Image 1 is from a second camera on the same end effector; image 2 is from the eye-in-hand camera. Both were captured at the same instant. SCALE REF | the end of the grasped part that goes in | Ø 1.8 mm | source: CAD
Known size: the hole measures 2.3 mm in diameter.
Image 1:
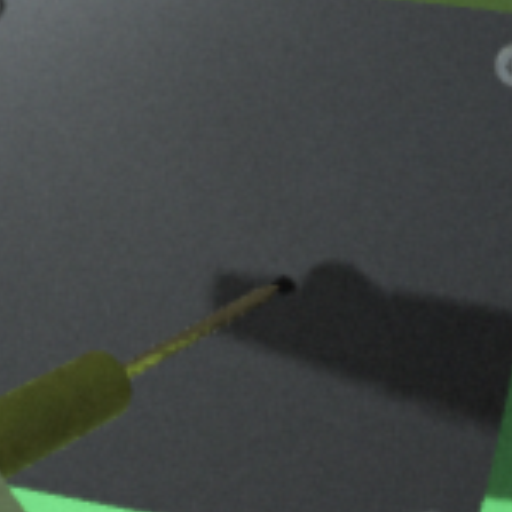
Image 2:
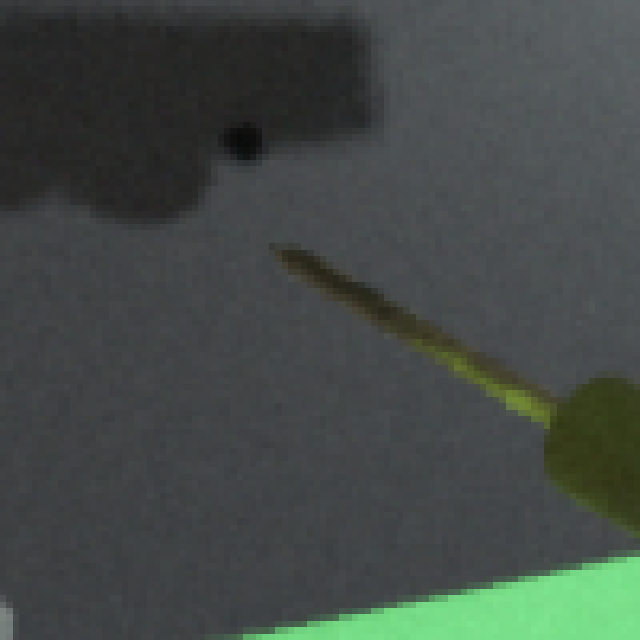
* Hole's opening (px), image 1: x=284, y=287
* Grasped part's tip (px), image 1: x=277, y=286
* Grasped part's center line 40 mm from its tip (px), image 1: x=40, y=417
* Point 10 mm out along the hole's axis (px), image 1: x=272, y=325
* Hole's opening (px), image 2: x=244, y=146
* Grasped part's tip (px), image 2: x=271, y=246
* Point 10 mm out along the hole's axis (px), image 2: x=265, y=214
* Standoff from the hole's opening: 7 mm
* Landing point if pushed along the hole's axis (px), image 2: x=255, y=196
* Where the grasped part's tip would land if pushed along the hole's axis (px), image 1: x=285, y=260
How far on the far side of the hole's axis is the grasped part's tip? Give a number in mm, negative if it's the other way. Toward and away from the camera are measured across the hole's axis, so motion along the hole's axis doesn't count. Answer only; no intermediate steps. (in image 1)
-3
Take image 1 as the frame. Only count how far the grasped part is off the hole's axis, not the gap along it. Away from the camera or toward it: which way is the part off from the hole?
toward
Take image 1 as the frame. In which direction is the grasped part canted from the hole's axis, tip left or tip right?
Right
